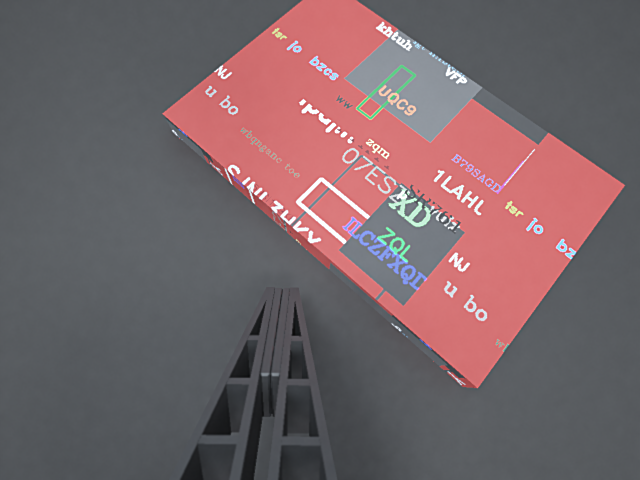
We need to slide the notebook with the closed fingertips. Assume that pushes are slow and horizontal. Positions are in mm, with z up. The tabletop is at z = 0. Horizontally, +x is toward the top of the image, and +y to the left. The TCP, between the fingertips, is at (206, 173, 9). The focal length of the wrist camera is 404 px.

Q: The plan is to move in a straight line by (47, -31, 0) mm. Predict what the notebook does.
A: It slides along with almost no turn.
